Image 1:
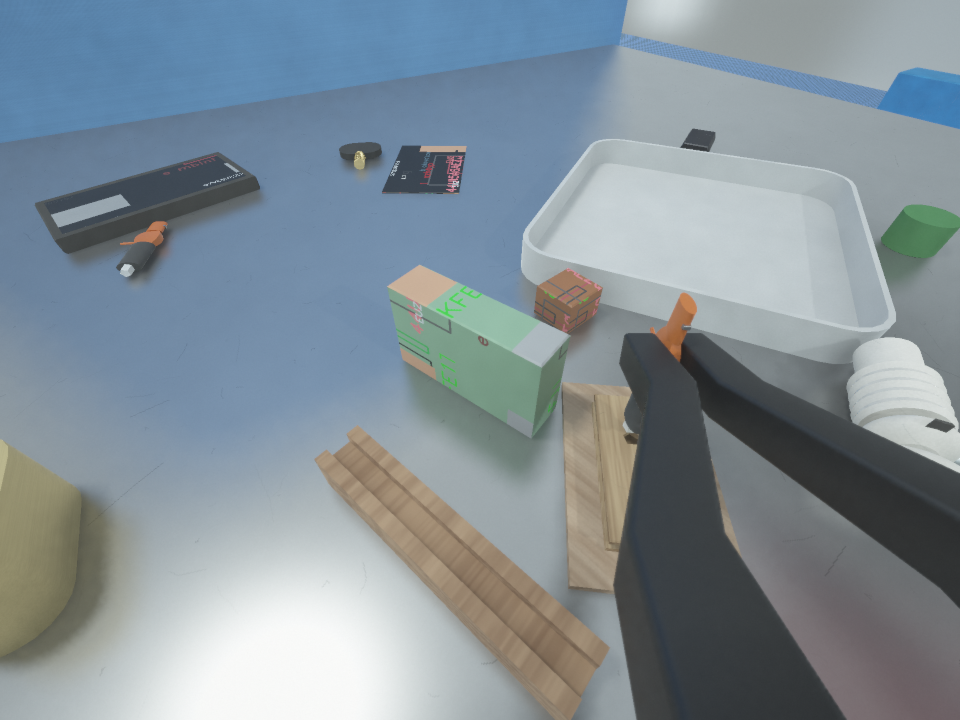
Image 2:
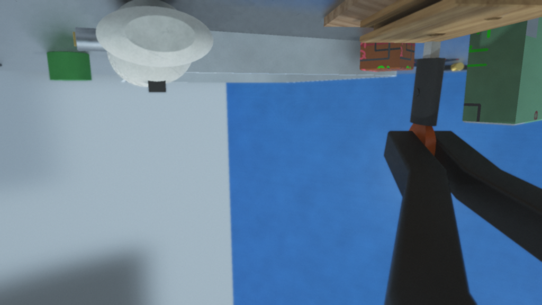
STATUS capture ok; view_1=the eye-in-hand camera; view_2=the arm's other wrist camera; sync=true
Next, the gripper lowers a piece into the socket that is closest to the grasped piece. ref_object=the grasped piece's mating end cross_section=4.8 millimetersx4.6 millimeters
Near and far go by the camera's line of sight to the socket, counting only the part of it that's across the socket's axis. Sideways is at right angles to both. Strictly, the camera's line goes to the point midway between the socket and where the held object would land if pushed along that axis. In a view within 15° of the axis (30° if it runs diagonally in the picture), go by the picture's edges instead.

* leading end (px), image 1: [629, 428]
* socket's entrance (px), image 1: [631, 438]
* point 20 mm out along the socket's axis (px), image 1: [648, 402]
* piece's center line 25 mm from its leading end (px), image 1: [653, 377]
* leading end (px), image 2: [432, 42]
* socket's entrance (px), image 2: [436, 34]
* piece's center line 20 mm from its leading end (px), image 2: [425, 104]
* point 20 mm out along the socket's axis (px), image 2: [431, 99]
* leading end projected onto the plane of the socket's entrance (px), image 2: [433, 36]
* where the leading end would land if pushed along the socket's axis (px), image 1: [628, 431]
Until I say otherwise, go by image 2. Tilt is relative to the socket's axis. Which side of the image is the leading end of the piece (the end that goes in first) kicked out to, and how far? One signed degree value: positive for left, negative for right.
-3°
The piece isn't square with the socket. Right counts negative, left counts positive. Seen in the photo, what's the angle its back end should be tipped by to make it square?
-3°
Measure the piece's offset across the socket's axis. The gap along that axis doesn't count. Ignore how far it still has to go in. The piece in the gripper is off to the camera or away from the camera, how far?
Away from the camera, 2.7 mm.
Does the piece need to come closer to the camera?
Yes.
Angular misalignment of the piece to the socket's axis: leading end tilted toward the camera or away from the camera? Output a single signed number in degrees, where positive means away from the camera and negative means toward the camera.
-1
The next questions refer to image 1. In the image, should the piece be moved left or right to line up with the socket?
Right
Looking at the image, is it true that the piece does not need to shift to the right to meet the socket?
No
